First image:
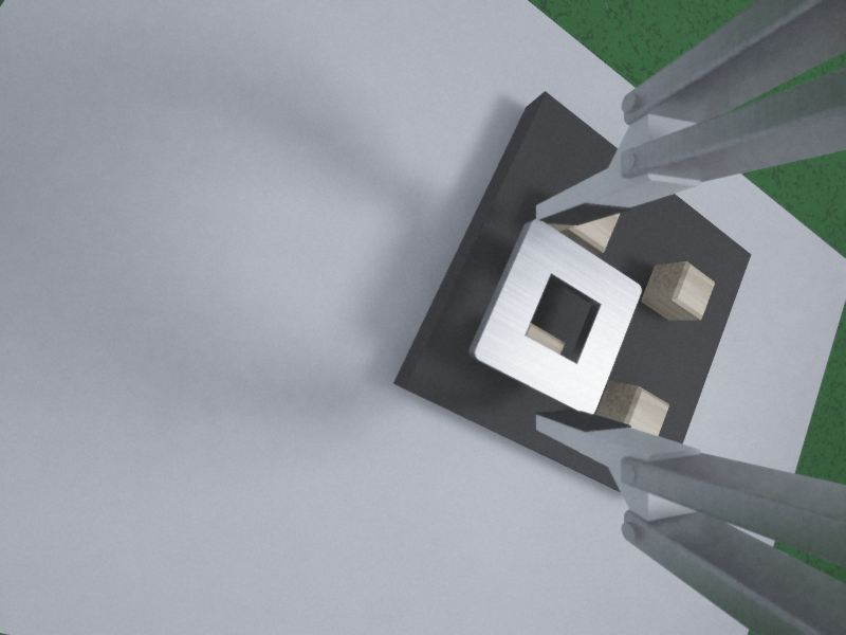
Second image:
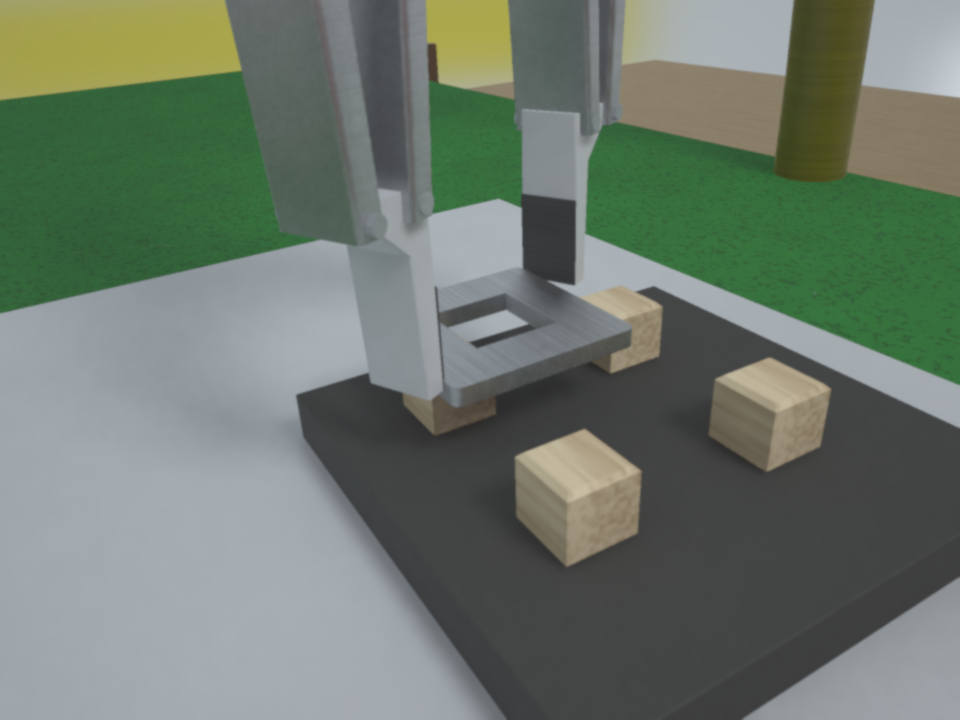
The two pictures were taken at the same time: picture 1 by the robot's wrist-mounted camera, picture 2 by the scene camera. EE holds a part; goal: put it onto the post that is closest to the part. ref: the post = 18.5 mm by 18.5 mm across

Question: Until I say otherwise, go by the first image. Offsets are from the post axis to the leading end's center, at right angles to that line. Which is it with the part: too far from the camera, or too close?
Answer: Too far from the camera, 5.8 mm.

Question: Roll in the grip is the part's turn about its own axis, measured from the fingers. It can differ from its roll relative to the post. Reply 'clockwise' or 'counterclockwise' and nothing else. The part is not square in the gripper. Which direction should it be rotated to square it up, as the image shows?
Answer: counterclockwise

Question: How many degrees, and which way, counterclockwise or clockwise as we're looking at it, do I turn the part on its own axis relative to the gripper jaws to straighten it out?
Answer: 26 degrees counterclockwise

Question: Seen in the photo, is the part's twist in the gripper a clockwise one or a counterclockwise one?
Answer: It's a clockwise twist.

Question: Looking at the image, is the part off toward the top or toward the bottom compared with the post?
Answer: It's off toward the top of the image.
